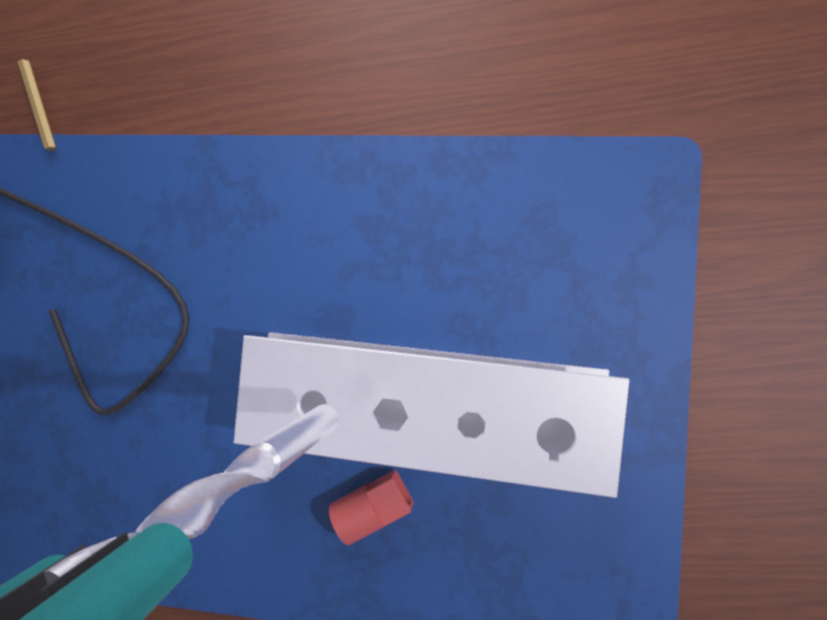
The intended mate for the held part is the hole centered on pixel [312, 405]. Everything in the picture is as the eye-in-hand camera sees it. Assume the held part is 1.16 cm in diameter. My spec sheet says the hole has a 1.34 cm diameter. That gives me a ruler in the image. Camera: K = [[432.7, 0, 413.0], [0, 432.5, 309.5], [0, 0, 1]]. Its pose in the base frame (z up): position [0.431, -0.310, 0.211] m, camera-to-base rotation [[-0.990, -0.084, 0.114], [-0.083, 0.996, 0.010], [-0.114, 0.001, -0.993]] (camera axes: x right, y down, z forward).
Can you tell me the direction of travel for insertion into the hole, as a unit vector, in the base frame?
[0.00, 0.00, -1.00]

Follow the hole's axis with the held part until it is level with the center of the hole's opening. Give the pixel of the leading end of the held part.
[342, 404]

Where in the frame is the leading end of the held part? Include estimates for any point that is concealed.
[326, 417]

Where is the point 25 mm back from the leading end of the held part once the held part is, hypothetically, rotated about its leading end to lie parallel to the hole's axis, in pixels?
[304, 435]

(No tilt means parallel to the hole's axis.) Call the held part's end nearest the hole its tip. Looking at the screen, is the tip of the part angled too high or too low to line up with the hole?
Too high

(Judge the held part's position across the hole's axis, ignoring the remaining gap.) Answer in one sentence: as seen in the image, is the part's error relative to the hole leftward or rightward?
Its error is rightward.

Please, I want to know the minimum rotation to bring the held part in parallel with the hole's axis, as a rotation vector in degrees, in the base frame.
[3, -5, 0]

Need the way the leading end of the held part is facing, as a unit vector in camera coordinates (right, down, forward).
[0.21, -0.04, 0.98]

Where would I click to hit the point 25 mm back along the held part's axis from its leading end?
[298, 437]

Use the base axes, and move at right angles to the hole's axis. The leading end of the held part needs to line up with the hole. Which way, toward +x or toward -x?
+x

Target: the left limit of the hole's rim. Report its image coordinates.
[298, 405]

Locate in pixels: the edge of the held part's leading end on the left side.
[315, 417]

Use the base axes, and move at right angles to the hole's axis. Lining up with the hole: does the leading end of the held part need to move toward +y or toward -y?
+y

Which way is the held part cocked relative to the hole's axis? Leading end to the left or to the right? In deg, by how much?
5 degrees right

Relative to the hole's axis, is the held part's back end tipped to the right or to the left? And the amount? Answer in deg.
5 degrees left
